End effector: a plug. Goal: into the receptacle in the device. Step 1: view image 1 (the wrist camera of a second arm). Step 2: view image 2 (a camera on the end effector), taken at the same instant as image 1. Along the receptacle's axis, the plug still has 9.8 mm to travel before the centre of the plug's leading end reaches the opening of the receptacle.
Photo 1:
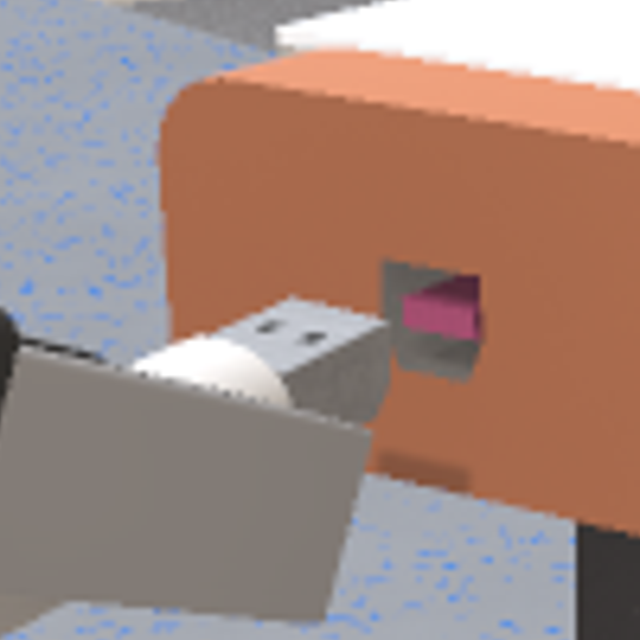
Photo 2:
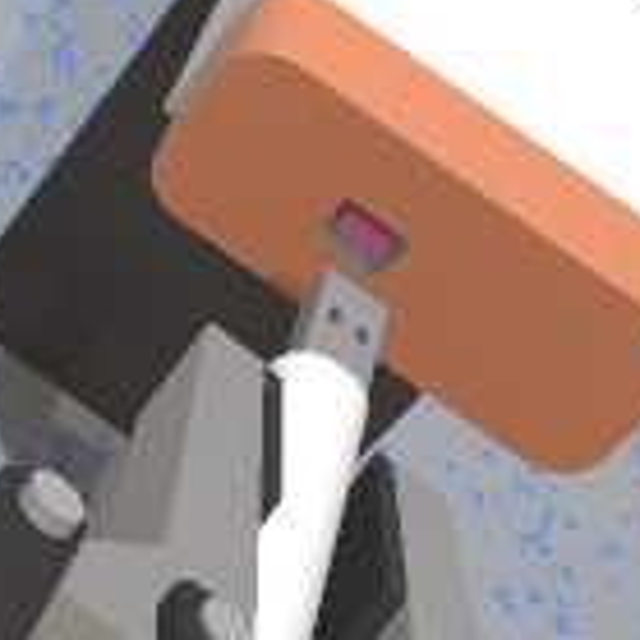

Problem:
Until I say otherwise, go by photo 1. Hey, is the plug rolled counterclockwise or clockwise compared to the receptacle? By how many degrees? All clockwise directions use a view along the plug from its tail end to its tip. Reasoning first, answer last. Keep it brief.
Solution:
Across its tip, its midline runs from (342, 308) to (345, 408)
Matched to the receptacle, that would run from (340, 307) to (347, 408)
So it's rolled about 3° clockwise
Final answer: 3 degrees clockwise
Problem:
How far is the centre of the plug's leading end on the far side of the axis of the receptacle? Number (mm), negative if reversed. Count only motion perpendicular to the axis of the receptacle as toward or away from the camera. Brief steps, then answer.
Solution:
Photo 1: tip at (344, 358), receptacle at (431, 322)
Photo 2: tip at (340, 303), receptacle at (359, 241)
Let g be the gap along the axis, d the offset away from photo 1's camera, and s the offset downward in photo 1
s ≈ 0.0 mm
In photo 1 it looks 6.4 mm out along the axis: 0.65 g + 0.76 d = 6.4
In photo 2 it looks 0.0 mm across the axis (right is positive): -0.99 d + 0.15 s = 0.0
Solving: g = 9.8 mm, d = 0.0 mm
Final answer: 0.0
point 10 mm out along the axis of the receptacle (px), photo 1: (342, 358)
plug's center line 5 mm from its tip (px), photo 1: (299, 380)
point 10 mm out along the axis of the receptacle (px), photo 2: (340, 304)
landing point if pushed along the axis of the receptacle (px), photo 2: (359, 241)
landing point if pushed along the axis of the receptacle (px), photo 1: (431, 322)
